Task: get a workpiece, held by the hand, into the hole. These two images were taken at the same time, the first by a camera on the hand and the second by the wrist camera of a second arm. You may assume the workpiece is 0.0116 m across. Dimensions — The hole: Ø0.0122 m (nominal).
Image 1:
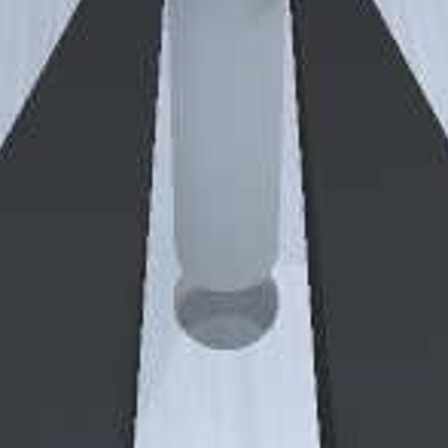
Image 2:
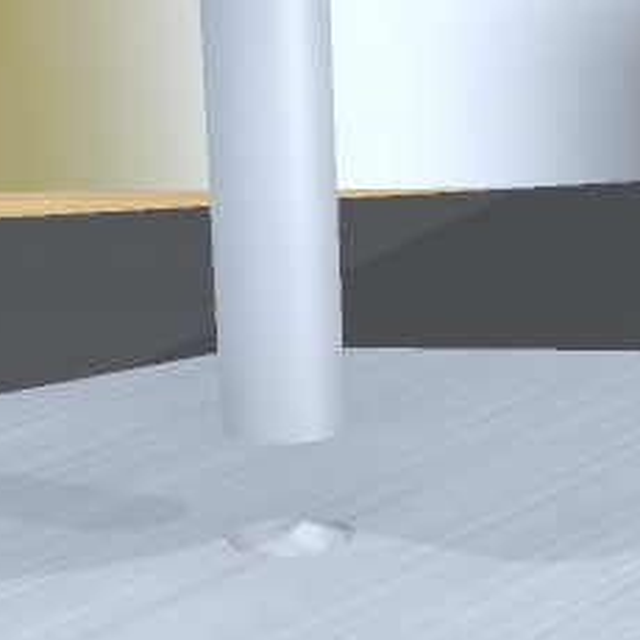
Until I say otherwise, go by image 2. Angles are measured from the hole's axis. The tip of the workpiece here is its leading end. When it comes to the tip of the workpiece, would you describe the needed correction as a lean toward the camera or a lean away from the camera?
Away
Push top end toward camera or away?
toward
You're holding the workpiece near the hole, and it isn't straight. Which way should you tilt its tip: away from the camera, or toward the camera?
away
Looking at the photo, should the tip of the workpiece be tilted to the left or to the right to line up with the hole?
To the right.
